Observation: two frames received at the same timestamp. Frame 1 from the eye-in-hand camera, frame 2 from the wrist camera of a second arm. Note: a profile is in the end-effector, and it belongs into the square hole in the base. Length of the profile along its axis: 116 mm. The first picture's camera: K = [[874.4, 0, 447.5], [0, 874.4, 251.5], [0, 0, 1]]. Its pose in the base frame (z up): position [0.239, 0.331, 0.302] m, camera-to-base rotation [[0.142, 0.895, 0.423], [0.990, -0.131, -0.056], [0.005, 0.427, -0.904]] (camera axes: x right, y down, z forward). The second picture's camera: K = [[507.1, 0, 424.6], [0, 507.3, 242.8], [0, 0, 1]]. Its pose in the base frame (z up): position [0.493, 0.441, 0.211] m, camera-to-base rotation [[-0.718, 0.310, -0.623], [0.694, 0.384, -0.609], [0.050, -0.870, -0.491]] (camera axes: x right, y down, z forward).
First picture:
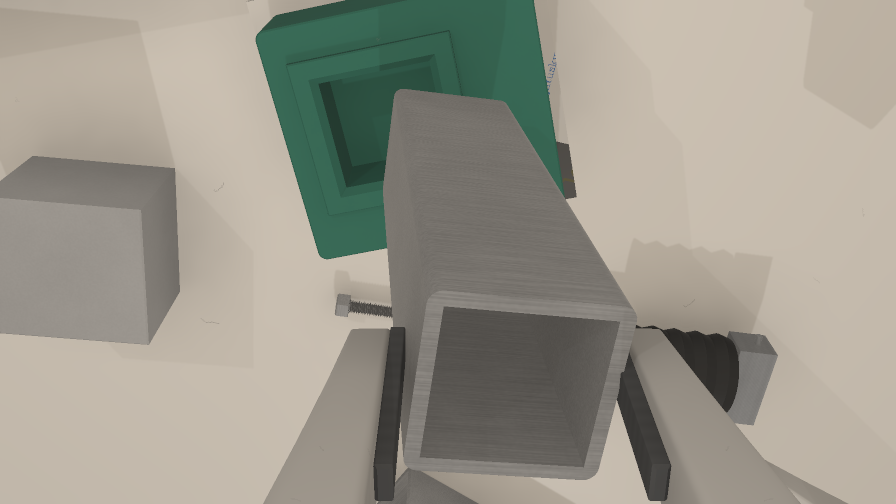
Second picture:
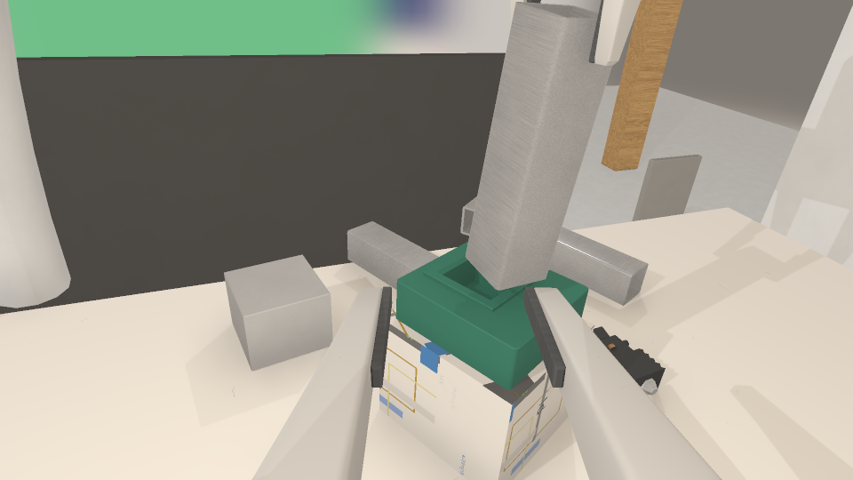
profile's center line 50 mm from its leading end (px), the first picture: (465, 220)
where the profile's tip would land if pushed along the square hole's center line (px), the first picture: (444, 135)
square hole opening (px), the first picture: (386, 128)
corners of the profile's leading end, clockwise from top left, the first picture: (395, 87), (509, 101), (490, 208), (381, 197)
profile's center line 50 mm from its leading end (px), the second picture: (528, 174)
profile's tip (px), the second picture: (505, 266)
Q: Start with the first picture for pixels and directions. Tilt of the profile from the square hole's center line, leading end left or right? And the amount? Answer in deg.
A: left, 5 deg
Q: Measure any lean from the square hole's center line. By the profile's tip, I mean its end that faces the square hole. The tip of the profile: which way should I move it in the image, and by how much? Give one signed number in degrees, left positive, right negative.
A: -5°
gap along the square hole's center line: 13.0 mm
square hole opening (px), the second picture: (483, 272)
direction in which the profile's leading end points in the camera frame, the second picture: [-0.12, 0.83, 0.54]
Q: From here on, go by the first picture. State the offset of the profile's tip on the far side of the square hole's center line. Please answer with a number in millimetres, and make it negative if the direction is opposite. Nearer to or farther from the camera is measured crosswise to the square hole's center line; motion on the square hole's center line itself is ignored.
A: 0.2
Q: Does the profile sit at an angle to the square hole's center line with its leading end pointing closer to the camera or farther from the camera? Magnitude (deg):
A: farther, 2 deg
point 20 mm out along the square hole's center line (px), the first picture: (381, 151)
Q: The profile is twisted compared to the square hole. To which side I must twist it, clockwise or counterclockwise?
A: Counterclockwise
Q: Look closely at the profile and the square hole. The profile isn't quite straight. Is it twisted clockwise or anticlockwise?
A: clockwise
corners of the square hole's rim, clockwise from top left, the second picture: (442, 271), (477, 251), (524, 273), (489, 296)
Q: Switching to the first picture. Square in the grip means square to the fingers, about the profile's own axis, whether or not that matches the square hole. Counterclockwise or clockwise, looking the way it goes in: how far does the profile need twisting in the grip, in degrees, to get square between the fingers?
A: counterclockwise, 8 degrees
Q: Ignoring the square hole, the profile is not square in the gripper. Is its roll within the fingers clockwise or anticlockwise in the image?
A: Clockwise
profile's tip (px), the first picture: (444, 150)
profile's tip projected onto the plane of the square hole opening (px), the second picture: (501, 288)
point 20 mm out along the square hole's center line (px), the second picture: (487, 239)
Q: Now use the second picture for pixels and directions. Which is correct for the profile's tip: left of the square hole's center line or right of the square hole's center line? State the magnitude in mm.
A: right, 10.4 mm
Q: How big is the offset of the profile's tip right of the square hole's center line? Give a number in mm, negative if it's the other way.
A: 10.4
